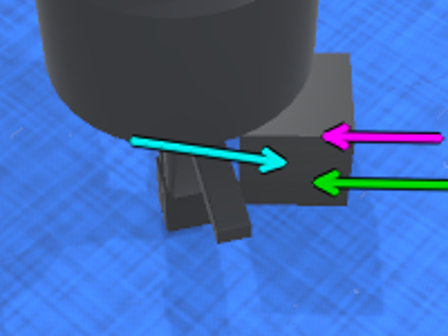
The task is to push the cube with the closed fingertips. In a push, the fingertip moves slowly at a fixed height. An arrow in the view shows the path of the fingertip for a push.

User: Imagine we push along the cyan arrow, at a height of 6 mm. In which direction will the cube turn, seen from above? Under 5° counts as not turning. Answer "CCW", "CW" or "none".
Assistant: CCW
